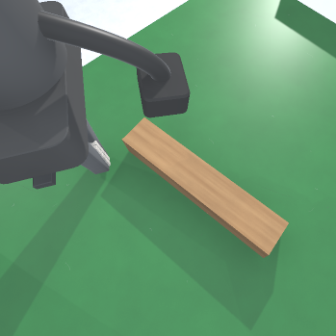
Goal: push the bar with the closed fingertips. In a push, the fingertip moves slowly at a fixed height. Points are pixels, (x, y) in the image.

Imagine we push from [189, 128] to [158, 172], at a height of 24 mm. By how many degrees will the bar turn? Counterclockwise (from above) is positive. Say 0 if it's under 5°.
27
